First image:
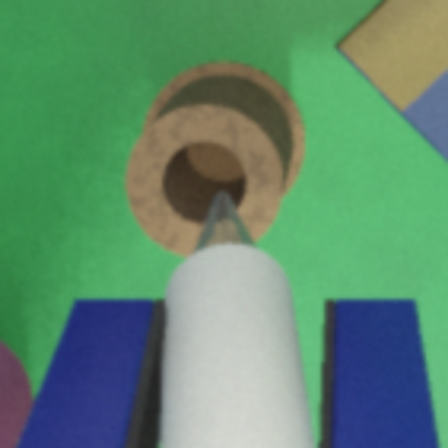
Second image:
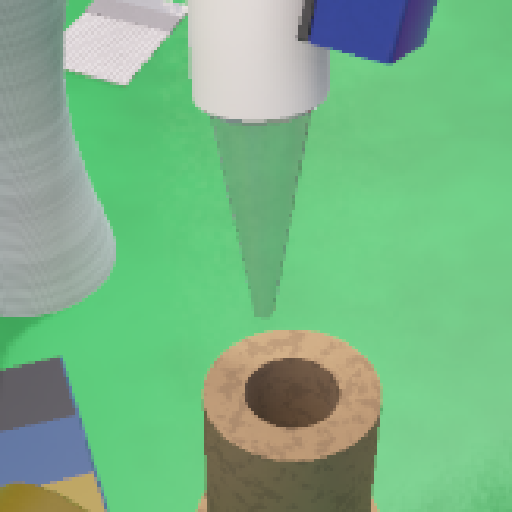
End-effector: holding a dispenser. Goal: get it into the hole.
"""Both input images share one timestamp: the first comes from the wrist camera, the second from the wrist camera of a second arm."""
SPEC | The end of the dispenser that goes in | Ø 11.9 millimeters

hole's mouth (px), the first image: [204, 182]
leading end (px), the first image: [222, 200]
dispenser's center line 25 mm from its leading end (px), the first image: [227, 286]
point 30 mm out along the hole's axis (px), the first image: [178, 237]
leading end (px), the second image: [264, 313]
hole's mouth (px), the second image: [292, 392]
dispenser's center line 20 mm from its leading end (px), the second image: [261, 165]
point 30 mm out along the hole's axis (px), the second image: [298, 215]
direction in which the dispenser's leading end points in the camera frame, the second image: [0.07, 0.79, 0.61]
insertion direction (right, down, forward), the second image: [0.07, 0.64, 0.77]
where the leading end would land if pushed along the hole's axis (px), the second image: [263, 385]
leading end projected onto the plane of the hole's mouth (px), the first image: [231, 178]
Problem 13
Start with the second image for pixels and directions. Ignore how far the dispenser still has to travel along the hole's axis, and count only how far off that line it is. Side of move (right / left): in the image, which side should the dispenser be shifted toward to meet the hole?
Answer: Right
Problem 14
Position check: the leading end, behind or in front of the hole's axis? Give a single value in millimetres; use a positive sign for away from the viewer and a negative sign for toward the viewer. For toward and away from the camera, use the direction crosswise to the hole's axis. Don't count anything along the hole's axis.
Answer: 1
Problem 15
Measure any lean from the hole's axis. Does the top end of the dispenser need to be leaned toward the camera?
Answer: Yes
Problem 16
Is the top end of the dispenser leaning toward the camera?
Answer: No
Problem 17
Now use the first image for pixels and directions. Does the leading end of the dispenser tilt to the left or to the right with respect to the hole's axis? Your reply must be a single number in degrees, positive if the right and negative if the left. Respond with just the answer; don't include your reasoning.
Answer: -7
